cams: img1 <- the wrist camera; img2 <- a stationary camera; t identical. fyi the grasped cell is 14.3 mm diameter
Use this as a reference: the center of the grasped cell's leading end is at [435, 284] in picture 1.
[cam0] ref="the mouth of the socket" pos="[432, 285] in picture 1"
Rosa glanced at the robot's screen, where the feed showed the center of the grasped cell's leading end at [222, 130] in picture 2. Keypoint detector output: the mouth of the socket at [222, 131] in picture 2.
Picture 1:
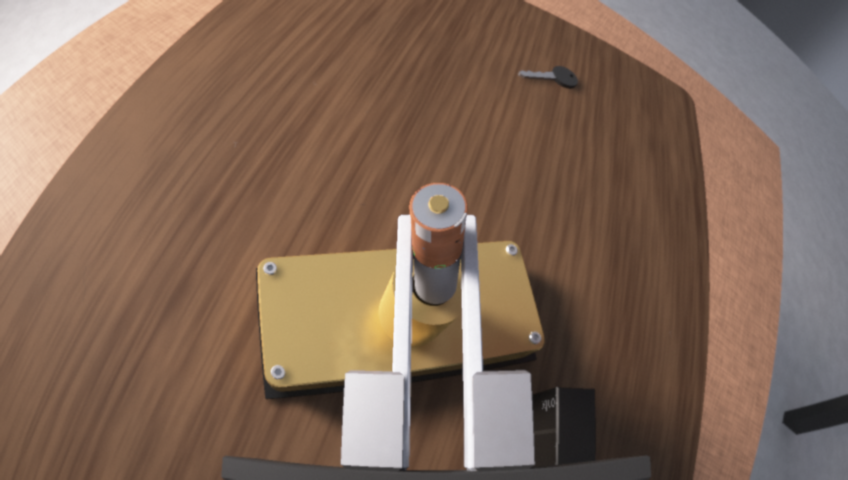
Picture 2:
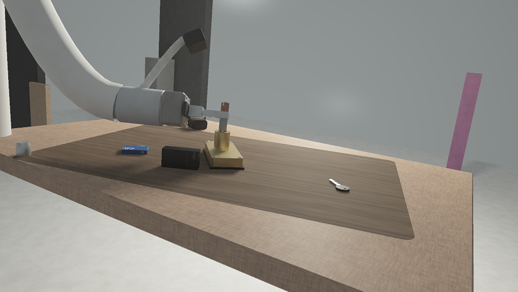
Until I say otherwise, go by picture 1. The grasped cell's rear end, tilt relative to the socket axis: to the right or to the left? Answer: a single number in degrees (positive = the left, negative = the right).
14
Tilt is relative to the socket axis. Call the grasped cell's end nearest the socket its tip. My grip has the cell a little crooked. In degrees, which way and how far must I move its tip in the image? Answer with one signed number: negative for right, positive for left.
14°
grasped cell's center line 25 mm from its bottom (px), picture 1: [437, 252]
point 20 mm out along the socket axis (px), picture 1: [448, 263]
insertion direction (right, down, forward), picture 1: [-0.23, 0.44, 0.87]
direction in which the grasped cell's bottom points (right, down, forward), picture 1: [0.01, 0.48, 0.88]
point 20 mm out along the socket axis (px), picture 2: [223, 120]
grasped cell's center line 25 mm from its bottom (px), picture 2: [224, 116]
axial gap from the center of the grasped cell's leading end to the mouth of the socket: 1.7 mm
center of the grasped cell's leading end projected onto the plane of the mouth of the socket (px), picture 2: [222, 131]
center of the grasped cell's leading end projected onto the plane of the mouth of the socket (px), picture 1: [434, 286]
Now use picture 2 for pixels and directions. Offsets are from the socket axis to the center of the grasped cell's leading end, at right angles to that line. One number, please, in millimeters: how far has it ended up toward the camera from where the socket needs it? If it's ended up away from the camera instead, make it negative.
+0.9 mm
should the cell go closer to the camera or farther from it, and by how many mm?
farther from the camera, 0.9 mm
